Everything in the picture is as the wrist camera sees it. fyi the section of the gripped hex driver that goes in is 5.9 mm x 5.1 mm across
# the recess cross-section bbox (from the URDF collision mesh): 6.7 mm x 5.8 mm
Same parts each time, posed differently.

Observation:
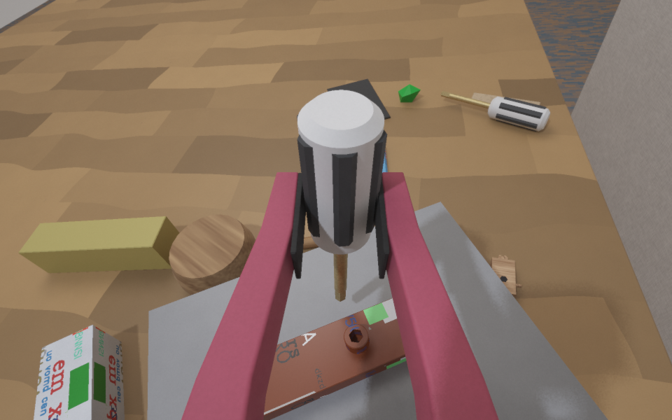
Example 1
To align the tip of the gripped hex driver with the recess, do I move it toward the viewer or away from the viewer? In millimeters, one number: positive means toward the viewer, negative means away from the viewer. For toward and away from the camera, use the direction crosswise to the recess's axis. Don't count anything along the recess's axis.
20.8
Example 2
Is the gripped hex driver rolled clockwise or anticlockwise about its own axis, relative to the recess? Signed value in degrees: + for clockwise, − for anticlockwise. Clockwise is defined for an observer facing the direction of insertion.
23
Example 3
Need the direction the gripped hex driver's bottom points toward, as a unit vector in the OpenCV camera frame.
[0.00, 0.62, 0.78]

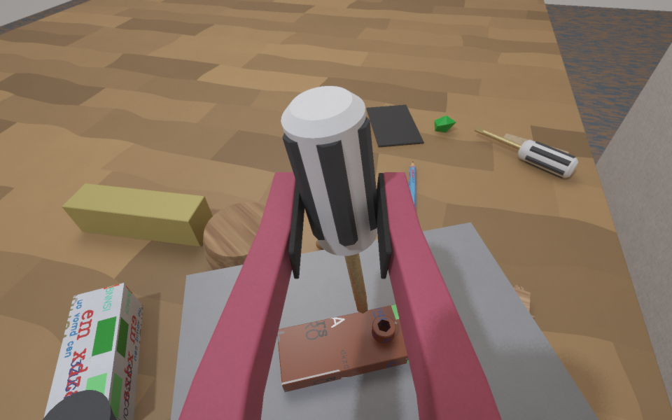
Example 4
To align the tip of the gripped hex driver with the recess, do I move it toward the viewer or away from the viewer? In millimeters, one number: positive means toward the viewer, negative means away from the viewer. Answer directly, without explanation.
3.0
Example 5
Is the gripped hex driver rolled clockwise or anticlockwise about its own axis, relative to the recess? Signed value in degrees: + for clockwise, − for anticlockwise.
12
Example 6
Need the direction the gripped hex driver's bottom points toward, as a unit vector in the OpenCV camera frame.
[0.14, 0.68, 0.72]

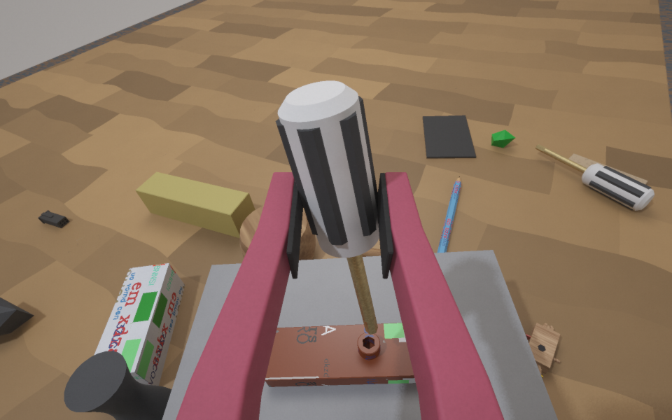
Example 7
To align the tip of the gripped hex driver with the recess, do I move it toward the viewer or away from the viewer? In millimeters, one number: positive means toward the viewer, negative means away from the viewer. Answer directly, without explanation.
-2.6
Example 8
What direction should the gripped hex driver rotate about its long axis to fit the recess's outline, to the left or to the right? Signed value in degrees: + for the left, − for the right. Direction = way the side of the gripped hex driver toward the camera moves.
-19
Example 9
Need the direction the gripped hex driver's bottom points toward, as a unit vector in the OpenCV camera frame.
[0.19, 0.78, 0.60]

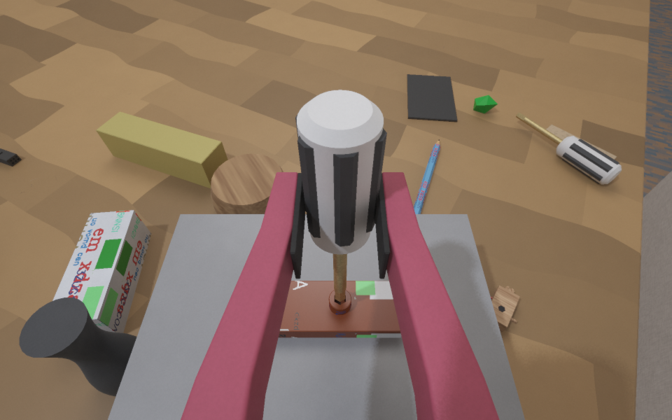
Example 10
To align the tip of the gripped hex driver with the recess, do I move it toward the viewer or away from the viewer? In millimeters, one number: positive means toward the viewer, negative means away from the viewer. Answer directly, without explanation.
0.0
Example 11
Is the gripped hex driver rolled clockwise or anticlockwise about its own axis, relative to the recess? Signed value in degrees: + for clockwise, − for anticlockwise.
0
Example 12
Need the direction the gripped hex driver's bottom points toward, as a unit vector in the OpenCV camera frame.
[0.00, 0.62, 0.78]
